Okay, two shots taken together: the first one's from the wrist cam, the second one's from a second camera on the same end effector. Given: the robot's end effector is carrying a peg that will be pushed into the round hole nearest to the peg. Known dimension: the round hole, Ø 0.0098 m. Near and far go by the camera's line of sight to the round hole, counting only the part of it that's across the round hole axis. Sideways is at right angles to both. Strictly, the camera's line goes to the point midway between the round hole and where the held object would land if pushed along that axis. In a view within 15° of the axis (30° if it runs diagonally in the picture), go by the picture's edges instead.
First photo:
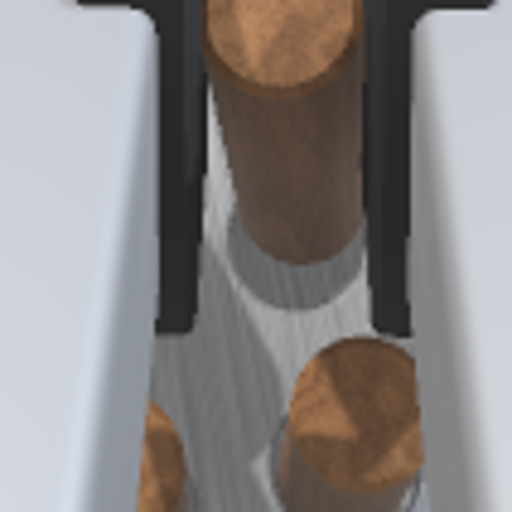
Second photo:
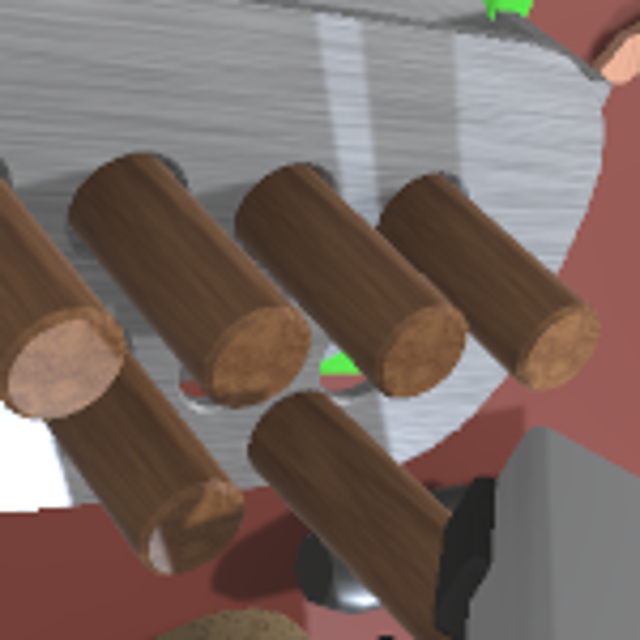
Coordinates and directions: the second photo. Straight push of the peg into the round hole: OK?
No. Swing the peg's tail end 3.3 degrees left and 2.0 degrees away from the camera, pivoting on its leading end. Then push it straight in.
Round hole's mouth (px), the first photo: (297, 239)
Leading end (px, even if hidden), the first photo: (302, 199)
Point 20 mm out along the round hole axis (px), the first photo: (308, 164)
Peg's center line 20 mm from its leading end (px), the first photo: (292, 116)
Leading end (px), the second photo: (289, 430)
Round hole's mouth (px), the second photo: (230, 364)
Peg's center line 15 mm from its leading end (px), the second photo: (388, 530)
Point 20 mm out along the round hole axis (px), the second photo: (348, 502)
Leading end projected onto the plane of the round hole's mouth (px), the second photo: (233, 364)
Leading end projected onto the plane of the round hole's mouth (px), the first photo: (297, 235)
